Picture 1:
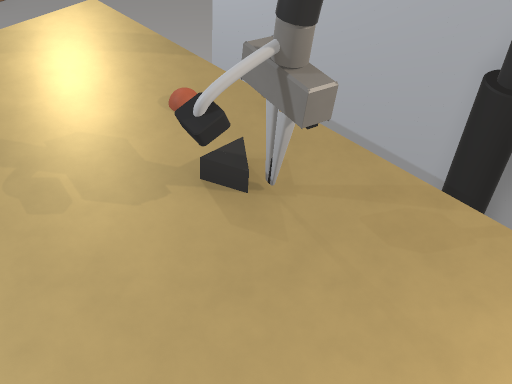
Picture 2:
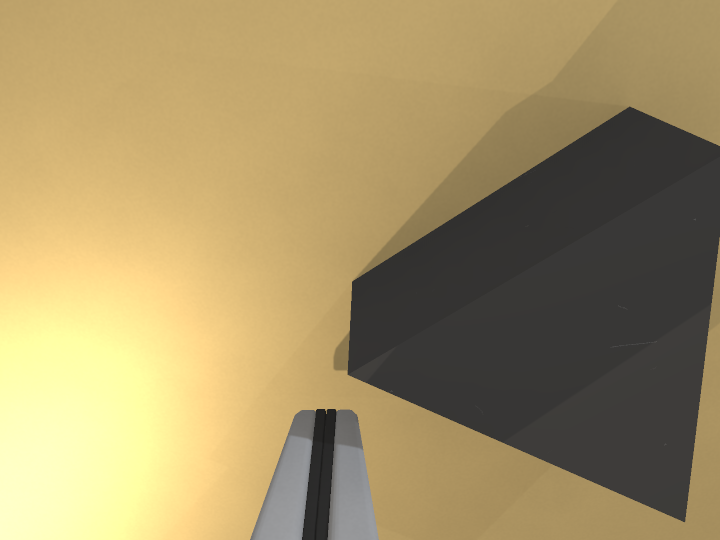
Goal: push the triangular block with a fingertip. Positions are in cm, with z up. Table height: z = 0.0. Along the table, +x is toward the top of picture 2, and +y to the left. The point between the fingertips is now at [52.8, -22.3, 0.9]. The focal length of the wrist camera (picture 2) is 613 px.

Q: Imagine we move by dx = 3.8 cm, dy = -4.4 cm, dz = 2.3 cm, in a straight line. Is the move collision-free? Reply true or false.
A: false

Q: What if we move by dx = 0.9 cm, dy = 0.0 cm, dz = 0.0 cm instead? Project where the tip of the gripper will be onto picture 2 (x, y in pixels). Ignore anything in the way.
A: [325, 386]

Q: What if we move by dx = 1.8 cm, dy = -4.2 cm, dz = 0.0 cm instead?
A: [514, 350]

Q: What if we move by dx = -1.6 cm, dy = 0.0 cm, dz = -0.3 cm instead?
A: [328, 462]

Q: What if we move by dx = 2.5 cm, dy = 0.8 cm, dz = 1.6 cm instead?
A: [276, 366]
